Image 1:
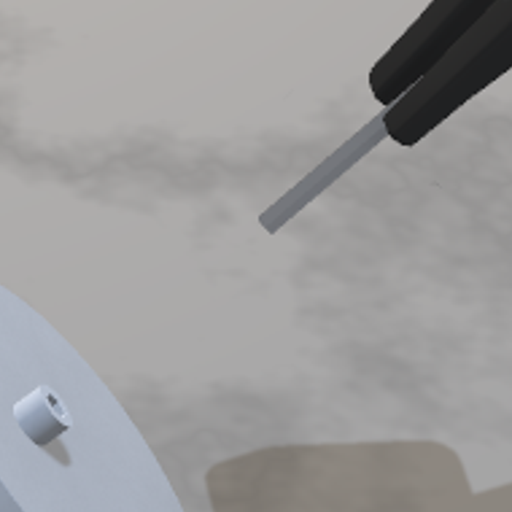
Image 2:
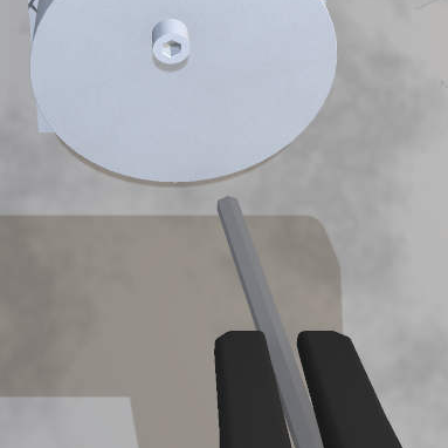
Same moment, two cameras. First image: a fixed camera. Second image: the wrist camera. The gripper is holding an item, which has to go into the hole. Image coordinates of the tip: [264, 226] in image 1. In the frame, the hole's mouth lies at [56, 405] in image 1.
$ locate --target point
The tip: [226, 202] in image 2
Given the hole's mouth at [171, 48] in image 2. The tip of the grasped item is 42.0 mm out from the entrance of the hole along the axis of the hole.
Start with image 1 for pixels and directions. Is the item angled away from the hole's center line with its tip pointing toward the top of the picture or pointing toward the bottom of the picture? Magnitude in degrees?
Down, 5°

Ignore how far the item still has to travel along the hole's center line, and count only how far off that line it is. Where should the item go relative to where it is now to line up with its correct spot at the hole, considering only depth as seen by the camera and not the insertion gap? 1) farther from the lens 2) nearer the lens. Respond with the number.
2

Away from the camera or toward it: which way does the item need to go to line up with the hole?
toward

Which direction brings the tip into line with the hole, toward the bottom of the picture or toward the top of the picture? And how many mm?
Down, 4 mm

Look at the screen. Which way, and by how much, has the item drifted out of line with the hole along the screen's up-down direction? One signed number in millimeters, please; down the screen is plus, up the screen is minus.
-4 mm

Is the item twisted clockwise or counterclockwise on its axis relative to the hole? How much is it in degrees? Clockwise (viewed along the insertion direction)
0°

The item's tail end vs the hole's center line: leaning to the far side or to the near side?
Far side

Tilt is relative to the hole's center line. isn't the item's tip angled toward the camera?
yes
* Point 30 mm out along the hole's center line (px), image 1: [209, 295]
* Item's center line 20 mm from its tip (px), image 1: [364, 140]
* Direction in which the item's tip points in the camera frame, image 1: [-0.73, 0.65, 0.19]
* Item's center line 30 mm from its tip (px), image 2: [287, 378]
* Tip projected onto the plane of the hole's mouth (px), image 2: [200, 49]
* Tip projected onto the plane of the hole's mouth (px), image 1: [50, 380]
